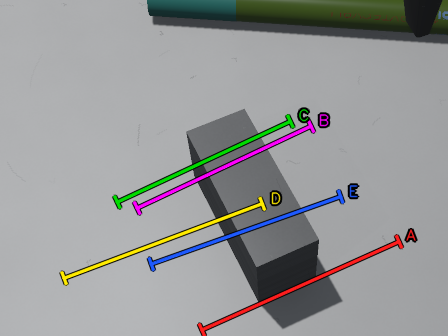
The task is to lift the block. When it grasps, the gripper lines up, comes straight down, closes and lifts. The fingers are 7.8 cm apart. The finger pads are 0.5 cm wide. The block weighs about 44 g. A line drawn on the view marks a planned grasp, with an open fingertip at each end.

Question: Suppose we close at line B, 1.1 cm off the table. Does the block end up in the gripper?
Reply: Yes
